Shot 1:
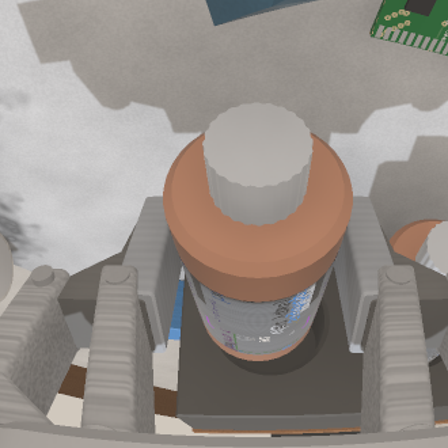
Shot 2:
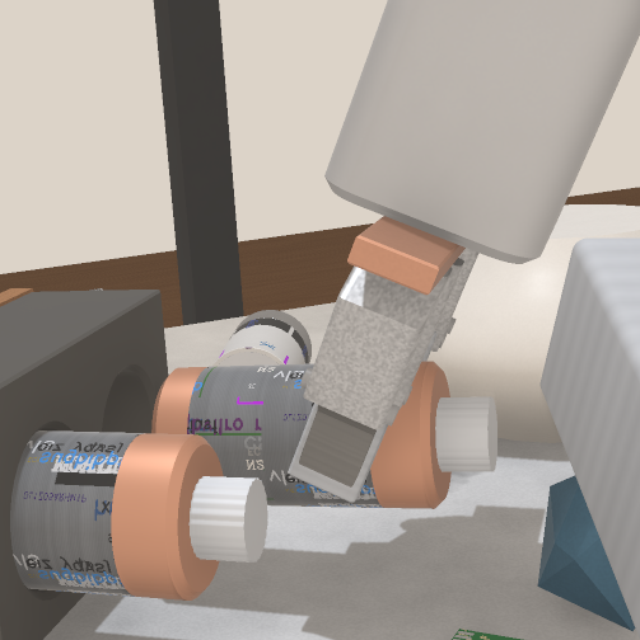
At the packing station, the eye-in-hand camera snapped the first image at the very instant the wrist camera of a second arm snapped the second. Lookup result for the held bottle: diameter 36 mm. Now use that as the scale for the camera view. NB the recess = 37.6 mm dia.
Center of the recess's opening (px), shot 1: (270, 317)
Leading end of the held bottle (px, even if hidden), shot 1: (257, 307)
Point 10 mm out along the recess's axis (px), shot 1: (270, 307)
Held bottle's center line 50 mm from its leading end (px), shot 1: (257, 234)
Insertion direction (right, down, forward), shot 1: [0.02, 0.48, 0.88]
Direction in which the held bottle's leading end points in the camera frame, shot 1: [0.00, 0.45, 0.89]
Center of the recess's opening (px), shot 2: (132, 440)
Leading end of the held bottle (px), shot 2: (175, 435)
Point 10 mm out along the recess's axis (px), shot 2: (167, 441)
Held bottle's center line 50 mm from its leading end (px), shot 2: (361, 434)
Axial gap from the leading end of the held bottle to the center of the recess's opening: 10.7 mm
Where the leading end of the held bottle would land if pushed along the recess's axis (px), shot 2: (138, 434)
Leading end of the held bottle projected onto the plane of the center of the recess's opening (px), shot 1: (258, 318)

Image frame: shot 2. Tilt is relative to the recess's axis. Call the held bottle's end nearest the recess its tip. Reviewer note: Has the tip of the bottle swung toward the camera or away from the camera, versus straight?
The tip has swung 1.7° away from the camera.

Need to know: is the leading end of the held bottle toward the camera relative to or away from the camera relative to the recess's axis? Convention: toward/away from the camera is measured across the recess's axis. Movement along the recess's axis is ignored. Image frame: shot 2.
Away

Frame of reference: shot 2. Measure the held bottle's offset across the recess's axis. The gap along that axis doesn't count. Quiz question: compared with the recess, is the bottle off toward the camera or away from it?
Away from it

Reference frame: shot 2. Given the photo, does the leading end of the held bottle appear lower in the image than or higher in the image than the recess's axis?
Higher

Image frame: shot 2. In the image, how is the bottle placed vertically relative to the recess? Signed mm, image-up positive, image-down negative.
+1.7 mm

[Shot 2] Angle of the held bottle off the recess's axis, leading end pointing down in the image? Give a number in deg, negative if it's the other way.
1.5
